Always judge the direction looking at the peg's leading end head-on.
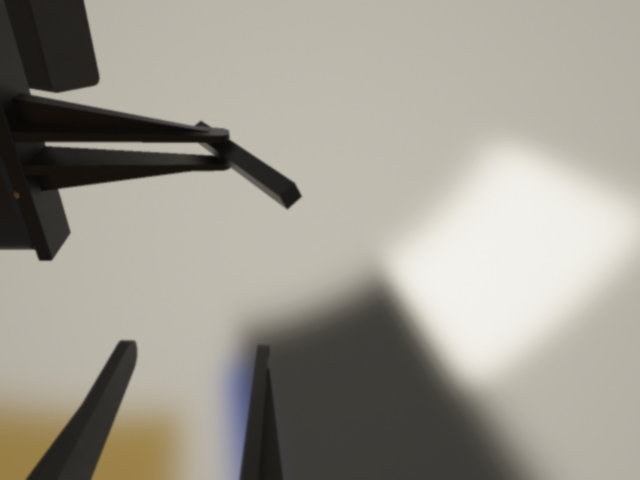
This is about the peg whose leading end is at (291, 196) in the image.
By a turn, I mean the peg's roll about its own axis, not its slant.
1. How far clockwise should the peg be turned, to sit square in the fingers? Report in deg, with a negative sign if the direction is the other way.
29
